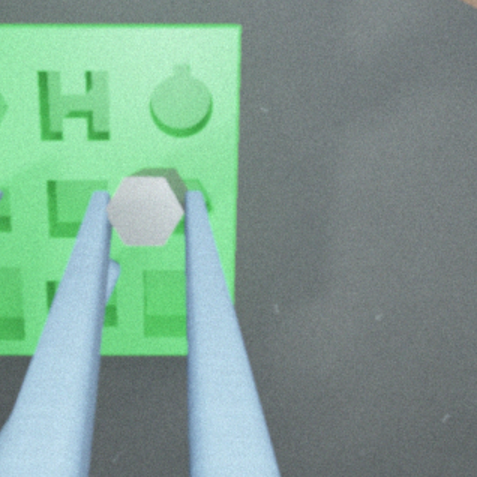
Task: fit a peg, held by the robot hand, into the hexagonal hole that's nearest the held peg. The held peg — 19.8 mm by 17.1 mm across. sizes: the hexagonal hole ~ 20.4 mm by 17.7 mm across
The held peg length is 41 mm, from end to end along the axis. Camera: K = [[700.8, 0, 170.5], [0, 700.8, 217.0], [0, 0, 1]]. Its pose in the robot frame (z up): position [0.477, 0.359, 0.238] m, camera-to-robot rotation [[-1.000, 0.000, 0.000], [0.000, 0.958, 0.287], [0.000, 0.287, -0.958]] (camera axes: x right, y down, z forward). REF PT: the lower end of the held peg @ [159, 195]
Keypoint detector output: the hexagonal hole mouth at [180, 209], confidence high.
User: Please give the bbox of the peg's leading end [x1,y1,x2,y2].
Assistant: [129, 167, 190, 223]
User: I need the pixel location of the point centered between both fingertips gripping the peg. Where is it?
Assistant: [148, 210]
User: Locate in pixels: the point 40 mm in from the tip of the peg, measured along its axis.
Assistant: [144, 211]
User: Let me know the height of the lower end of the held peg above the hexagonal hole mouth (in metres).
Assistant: 0.0056 m
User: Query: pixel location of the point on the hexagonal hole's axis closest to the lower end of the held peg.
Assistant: [181, 214]
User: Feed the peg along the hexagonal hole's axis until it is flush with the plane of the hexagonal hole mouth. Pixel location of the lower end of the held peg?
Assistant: [160, 190]
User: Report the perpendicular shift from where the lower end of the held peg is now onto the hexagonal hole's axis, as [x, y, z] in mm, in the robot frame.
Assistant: [-6.5, 6.1, 0.0]
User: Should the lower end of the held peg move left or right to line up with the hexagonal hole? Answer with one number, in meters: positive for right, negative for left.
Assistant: 0.0066
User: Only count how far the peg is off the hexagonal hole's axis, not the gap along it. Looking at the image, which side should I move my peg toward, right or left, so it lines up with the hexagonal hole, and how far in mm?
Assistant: Right, 6.6 mm
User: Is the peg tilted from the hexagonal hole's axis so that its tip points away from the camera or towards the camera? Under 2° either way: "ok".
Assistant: away
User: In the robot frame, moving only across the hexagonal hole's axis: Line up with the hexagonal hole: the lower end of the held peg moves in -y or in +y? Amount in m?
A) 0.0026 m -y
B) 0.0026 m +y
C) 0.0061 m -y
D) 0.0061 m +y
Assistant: D
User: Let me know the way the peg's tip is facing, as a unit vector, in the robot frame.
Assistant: [-0.08, 0.16, -0.98]
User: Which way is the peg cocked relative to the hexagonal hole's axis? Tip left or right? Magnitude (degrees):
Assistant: right, 4.6°
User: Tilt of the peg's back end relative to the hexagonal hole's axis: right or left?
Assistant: left
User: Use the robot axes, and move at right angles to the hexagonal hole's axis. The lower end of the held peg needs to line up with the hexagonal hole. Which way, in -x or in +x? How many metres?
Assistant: -x, 0.0065 m
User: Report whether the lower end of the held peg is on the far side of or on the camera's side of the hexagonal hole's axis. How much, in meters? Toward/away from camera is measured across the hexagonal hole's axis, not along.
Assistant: camera's side, 0.0061 m
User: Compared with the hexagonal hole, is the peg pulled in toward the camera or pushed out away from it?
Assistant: Pulled in
